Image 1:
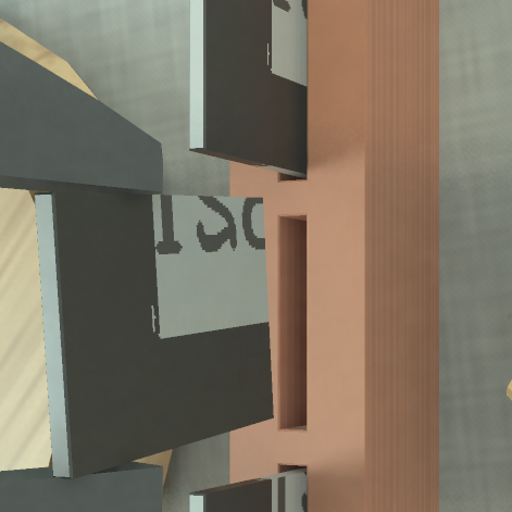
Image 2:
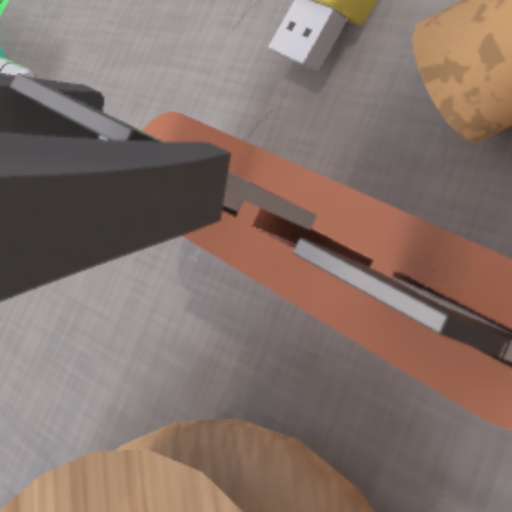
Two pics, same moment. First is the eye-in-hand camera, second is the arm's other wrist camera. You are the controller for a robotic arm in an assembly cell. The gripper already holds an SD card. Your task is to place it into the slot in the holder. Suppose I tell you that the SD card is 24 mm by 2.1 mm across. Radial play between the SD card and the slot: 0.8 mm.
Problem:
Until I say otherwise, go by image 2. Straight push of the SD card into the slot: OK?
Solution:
Not yet. Tilt the SD card's back end 5° away from the camera, pivoting on its leading end. Shift the SD card 3 mm down in the image and 1 mm toward the camera. Then guide it straight in.
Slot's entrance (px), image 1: [292, 322]
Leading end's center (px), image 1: [261, 308]
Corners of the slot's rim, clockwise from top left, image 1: [279, 216], [306, 215], [306, 430], [279, 429]
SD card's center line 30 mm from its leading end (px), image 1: [69, 334]
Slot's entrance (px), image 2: [308, 241]
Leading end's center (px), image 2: [255, 193]
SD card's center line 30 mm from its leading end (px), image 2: [81, 113]
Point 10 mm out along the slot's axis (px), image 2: [260, 220]
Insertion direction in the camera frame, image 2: [0.56, 0.36, 0.74]
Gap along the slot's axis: 12 mm
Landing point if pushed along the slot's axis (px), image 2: [311, 219]
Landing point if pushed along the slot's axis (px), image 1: [315, 310]
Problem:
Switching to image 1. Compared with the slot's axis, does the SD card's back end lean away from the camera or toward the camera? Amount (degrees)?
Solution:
0°
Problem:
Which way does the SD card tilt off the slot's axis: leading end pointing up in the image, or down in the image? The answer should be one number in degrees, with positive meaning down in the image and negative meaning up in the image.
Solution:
-5
